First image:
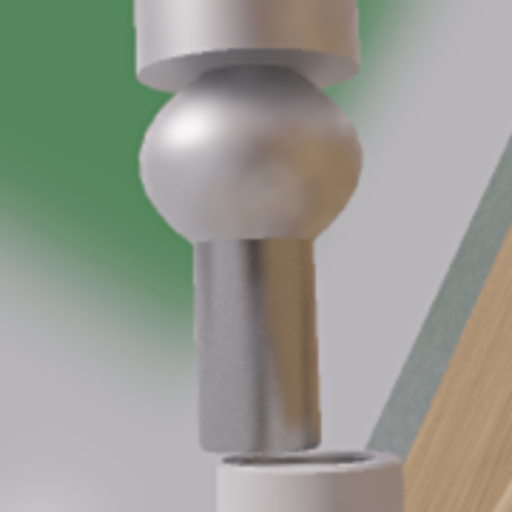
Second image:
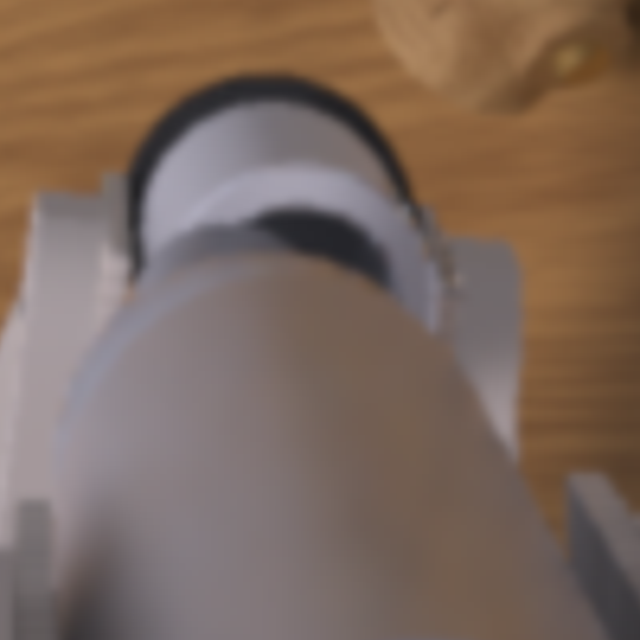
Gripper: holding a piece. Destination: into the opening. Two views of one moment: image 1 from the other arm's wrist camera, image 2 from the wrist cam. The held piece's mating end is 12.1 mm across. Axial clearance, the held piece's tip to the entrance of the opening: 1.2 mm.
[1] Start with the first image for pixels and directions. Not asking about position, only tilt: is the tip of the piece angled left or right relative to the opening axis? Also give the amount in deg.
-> 0°
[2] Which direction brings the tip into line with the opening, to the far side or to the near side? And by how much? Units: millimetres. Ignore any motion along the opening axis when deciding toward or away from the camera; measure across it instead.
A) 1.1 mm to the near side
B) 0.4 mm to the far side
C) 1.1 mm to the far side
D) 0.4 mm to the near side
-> C
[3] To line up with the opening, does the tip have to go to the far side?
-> yes
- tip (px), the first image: (260, 447)
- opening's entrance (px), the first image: (309, 458)
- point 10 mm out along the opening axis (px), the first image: (305, 355)
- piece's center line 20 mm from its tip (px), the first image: (253, 242)
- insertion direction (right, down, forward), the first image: [0.03, 0.99, -0.14]
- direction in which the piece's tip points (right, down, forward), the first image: [0.03, 0.99, -0.13]
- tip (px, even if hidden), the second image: (223, 313)
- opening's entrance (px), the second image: (298, 304)
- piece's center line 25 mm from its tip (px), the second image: (258, 442)
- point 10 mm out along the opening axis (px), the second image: (315, 349)
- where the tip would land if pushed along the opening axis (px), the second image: (222, 308)
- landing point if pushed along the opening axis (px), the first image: (260, 460)
